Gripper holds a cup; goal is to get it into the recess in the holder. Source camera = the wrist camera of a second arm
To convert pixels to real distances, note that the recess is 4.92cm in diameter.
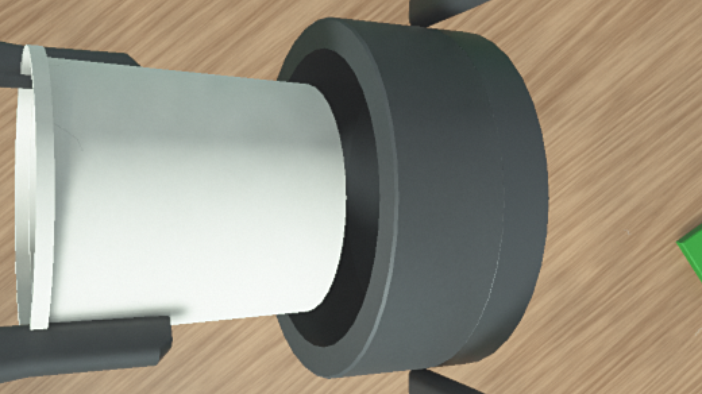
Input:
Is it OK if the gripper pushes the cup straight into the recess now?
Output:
Yes. It's lined up and straight, so guide it straight in.

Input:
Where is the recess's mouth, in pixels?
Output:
[314, 197]

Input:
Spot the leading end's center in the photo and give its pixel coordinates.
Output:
[300, 197]

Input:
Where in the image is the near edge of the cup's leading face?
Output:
[345, 197]

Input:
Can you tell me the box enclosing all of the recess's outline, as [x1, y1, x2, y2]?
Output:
[267, 48, 379, 347]

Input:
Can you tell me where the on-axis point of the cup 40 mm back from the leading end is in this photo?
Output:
[35, 197]

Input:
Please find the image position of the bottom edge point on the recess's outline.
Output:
[314, 345]

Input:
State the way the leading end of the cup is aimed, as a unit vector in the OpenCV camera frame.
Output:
[0.88, 0.00, 0.48]

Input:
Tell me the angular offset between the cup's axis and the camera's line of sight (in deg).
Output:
69.3 degrees

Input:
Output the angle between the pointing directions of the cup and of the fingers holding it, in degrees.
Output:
0.0 degrees

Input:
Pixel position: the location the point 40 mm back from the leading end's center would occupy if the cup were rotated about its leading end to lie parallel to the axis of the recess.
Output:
[35, 197]

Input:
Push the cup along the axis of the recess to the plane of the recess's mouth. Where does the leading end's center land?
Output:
[314, 197]
